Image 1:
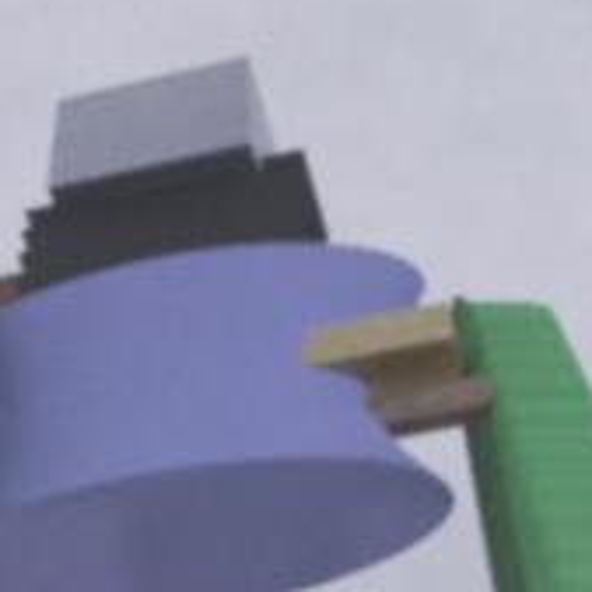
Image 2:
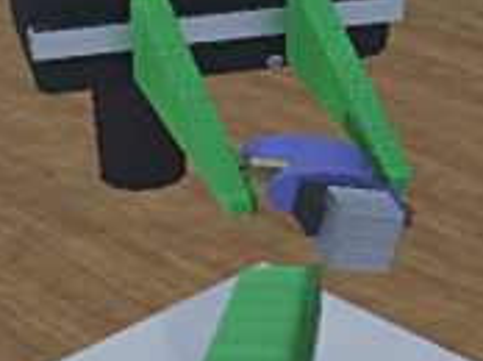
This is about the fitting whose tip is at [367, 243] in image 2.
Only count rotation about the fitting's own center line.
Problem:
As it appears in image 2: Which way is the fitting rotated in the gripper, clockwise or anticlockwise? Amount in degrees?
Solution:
Clockwise, 15°
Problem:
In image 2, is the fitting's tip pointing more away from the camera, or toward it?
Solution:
Toward
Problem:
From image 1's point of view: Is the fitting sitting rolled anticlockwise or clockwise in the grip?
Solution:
Anticlockwise
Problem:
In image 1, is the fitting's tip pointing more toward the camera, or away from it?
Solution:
Away
